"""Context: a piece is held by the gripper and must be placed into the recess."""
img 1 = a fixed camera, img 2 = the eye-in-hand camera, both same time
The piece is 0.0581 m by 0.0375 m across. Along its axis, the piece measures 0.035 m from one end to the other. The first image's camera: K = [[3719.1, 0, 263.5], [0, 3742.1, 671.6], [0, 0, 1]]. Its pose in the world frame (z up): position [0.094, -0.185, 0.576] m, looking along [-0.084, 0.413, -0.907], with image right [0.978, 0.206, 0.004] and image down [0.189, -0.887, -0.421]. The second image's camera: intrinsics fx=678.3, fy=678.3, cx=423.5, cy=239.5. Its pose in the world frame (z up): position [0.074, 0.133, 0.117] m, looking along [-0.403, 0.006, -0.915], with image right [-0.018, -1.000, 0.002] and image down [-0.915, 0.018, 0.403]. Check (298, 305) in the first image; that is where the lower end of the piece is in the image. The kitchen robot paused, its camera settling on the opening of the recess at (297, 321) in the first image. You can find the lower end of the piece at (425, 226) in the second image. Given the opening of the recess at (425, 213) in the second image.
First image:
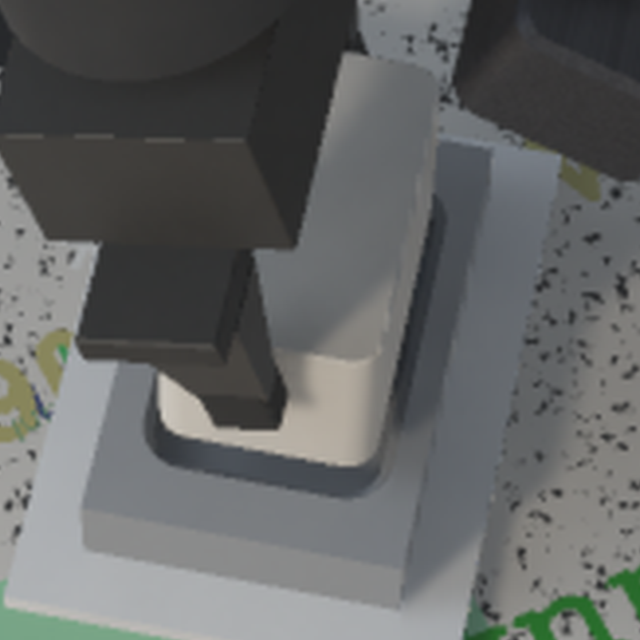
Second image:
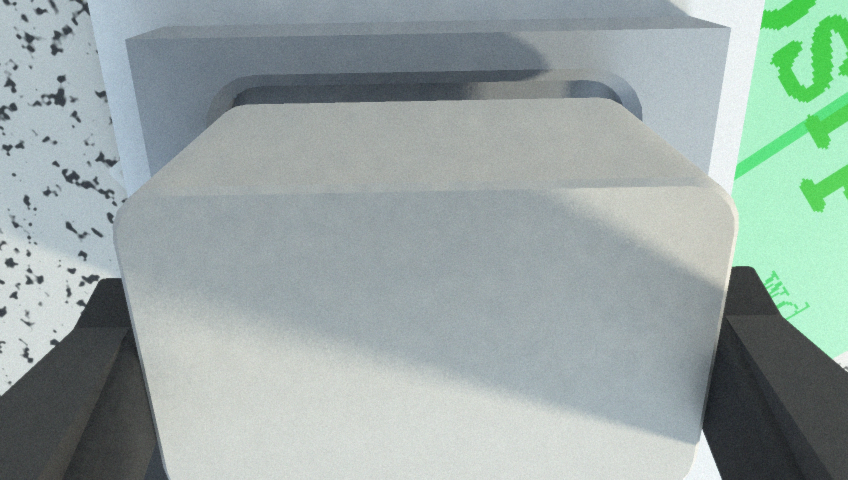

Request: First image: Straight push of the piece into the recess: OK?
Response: Yes. It's lined up and straight, so guide it straight in.
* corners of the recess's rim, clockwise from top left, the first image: (222, 156), (441, 196), (375, 494), (147, 451)
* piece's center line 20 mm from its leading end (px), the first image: (299, 243)
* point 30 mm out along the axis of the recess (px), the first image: (299, 229)
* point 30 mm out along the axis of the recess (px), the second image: (426, 310)
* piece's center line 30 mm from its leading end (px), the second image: (427, 335)
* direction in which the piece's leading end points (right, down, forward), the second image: [-0.01, -0.40, 0.92]
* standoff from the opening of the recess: 5.5 mm
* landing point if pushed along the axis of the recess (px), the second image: (425, 213)
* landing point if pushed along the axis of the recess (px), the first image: (297, 321)
